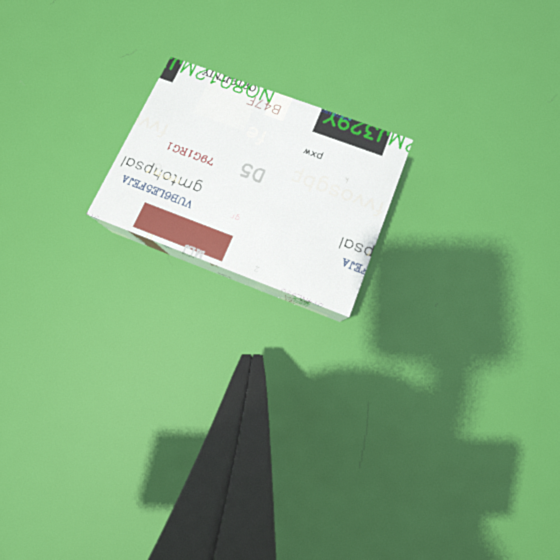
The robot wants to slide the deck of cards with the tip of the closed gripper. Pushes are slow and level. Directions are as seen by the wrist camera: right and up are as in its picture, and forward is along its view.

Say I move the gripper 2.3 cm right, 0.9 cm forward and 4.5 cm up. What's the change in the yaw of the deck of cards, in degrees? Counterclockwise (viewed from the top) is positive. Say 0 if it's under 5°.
22

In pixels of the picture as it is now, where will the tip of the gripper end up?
(319, 236)

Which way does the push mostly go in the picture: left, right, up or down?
up

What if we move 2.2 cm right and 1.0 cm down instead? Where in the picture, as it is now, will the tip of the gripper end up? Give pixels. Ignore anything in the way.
(317, 396)

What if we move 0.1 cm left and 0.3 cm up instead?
(251, 358)
